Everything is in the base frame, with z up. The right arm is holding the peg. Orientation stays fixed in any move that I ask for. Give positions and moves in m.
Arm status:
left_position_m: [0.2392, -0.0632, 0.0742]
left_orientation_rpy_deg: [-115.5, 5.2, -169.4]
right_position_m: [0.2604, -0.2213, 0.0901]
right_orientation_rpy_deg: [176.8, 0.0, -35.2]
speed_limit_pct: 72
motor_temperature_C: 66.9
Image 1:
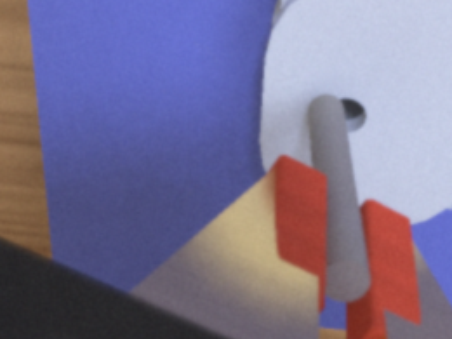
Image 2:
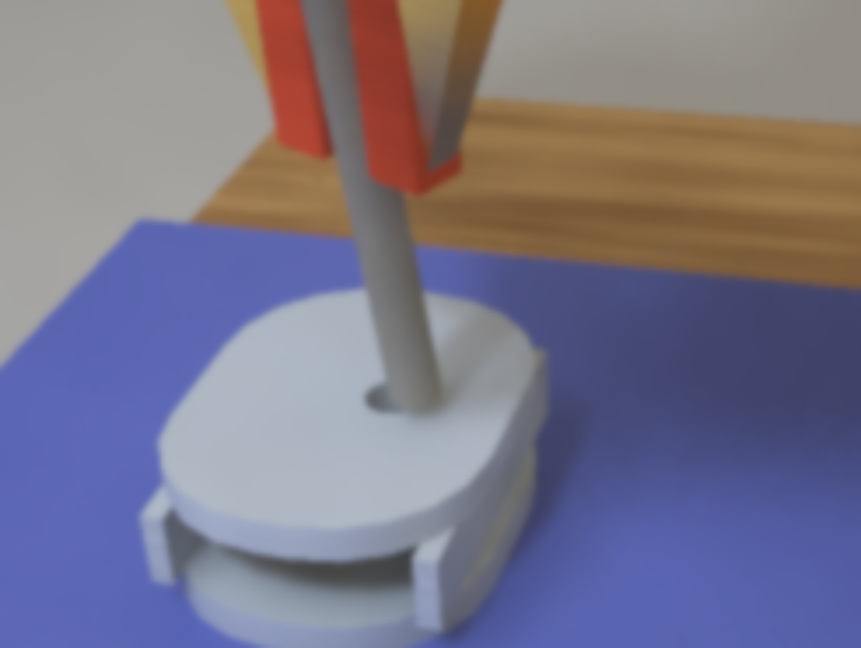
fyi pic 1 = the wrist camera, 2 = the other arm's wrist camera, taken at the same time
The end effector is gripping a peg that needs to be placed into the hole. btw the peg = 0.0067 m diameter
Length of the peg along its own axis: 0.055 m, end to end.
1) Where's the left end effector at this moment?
[0.2392, -0.0632, 0.0742]

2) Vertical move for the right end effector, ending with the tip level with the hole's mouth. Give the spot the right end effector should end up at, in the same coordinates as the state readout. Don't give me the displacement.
[0.2604, -0.2213, 0.0873]

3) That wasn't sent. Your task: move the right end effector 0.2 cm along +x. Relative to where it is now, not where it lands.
[0.0020, 0.0000, 0.0000]
